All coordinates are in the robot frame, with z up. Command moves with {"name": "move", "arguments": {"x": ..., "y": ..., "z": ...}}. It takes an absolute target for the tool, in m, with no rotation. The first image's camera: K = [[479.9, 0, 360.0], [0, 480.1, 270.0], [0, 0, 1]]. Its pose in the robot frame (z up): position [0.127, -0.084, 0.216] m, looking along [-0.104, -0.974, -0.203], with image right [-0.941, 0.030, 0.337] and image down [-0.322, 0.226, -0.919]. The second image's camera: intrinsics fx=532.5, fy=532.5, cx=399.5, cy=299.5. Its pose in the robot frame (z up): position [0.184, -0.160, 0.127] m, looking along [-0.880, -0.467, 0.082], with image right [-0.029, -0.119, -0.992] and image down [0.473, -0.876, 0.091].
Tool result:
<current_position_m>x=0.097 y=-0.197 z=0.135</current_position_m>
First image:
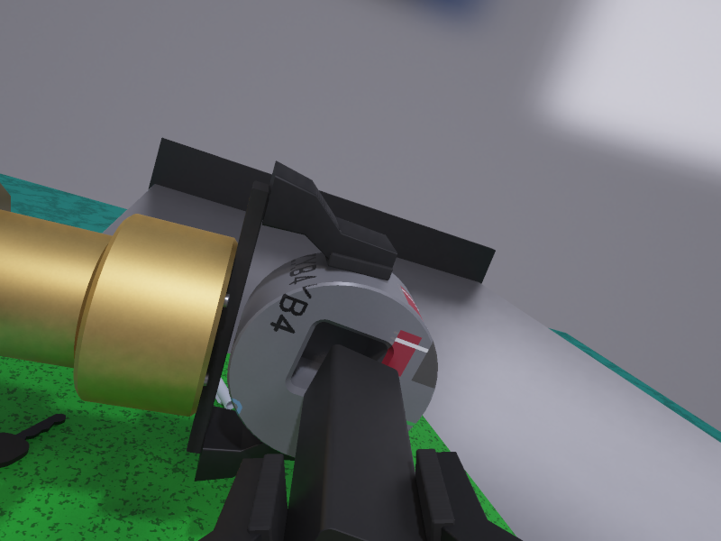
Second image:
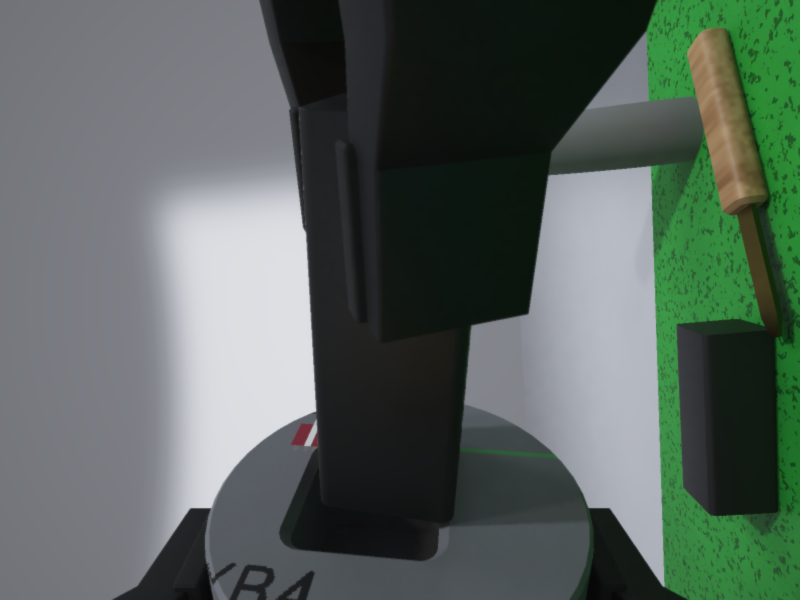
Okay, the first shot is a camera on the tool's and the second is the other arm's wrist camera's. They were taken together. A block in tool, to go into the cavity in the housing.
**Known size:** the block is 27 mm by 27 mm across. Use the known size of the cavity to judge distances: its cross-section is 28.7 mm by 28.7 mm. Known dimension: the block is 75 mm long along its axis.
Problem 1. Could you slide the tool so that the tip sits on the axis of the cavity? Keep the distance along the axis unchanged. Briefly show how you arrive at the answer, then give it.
Now at x=0.097 y=-0.197 z=0.135
Move by x=0.006 y=0.001 z=0.005
x: 0.097 + 0.006 = 0.103
y: -0.197 + 0.001 = -0.196
z: 0.135 + 0.005 = 0.140
Answer: {"name": "move", "arguments": {"x": 0.103, "y": -0.196, "z": 0.140}}
